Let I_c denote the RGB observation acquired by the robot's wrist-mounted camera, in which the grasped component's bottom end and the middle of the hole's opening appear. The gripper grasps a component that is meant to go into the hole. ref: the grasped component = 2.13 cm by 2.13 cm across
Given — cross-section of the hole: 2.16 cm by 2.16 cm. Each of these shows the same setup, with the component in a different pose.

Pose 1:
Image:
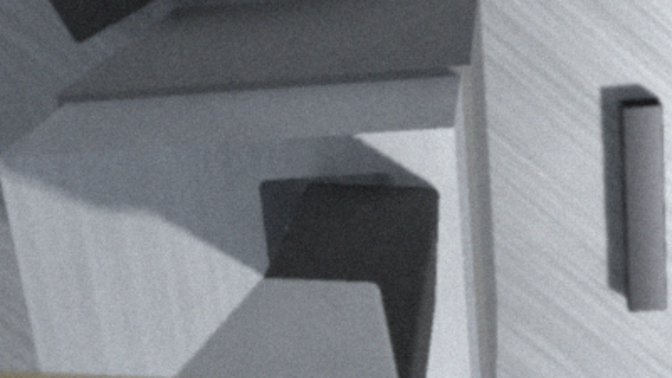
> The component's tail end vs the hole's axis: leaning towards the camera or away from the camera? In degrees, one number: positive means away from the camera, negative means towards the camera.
0
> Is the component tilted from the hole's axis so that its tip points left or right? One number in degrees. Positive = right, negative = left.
0
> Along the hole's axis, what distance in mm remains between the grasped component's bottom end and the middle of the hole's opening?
0 mm

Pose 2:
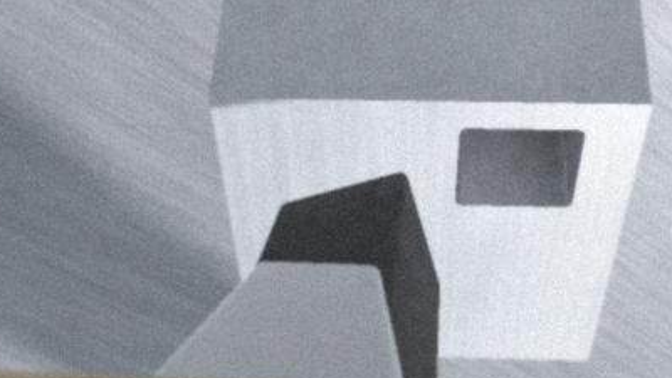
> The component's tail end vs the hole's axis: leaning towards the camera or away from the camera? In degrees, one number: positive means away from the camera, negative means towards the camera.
-34
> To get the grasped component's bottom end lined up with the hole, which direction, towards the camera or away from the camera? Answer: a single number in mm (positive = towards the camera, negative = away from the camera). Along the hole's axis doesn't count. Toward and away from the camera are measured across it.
-11
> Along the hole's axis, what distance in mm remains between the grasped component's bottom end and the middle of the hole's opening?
26 mm

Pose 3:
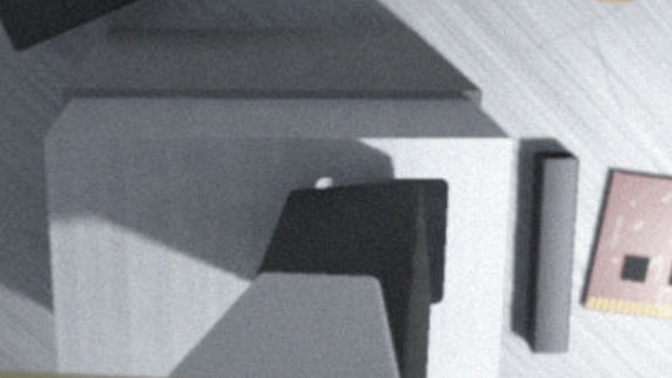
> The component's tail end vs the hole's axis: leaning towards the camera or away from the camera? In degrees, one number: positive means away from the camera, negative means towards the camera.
0
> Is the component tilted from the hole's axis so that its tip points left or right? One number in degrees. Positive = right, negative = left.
10
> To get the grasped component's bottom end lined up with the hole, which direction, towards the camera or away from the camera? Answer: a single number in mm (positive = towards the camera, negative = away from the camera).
-2
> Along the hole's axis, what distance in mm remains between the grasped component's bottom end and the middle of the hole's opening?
4 mm

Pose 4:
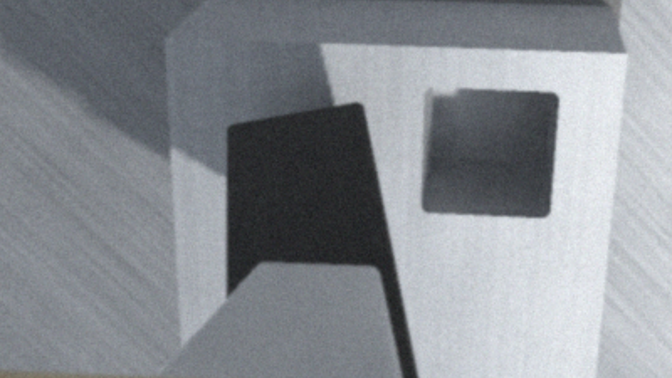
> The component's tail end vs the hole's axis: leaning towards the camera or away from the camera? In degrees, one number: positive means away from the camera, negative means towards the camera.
7
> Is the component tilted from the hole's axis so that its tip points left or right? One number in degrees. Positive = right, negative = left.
-13
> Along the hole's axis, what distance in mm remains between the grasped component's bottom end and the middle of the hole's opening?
14 mm

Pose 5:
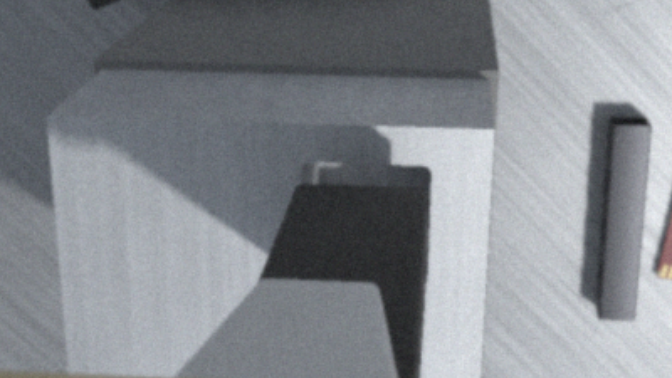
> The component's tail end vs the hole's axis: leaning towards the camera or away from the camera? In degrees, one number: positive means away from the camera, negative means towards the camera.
0
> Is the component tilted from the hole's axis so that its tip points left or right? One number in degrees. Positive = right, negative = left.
0
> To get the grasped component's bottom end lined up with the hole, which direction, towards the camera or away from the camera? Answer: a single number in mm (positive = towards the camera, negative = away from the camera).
0
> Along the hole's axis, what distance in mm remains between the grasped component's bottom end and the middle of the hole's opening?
10 mm

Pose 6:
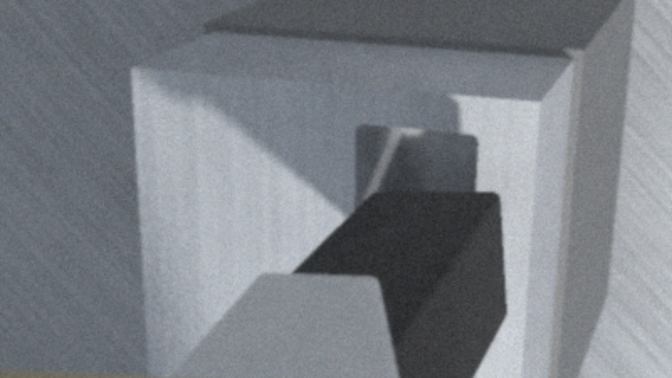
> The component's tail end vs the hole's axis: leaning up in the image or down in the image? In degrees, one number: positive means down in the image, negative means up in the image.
0
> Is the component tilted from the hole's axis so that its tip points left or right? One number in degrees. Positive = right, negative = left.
0
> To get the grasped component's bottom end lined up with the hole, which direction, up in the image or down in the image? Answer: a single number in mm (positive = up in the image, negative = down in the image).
4
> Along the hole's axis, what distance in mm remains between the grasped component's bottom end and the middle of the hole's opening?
19 mm

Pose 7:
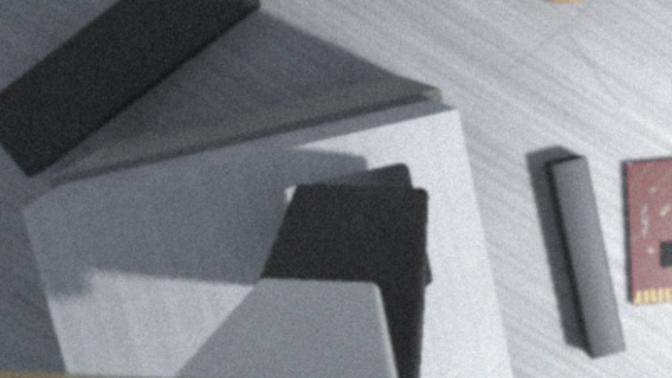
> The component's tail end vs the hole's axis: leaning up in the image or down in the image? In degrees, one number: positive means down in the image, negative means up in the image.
11
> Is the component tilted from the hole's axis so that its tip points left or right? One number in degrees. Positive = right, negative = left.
7
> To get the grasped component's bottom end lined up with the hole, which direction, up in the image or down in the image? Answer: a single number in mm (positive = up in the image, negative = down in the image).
0
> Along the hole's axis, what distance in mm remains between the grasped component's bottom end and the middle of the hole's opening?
Can't tell exactly from nearly end-on: probably 0 to 12 mm. A side view would help.

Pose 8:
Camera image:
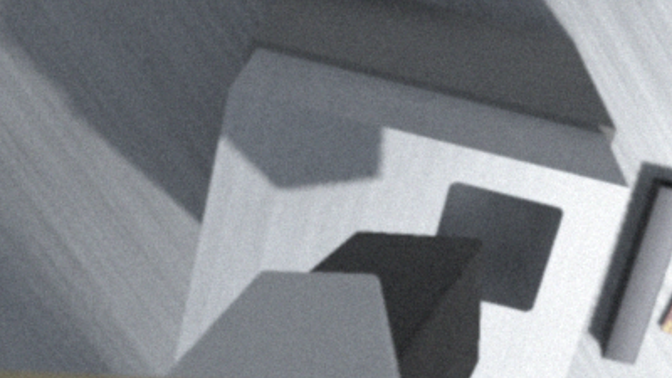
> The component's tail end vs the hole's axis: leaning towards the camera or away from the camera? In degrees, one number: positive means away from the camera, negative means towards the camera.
-8
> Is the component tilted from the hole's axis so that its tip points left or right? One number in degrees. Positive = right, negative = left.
10
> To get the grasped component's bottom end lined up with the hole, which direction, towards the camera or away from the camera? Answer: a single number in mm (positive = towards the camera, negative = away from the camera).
-4
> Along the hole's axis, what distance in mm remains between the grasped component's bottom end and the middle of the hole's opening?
32 mm
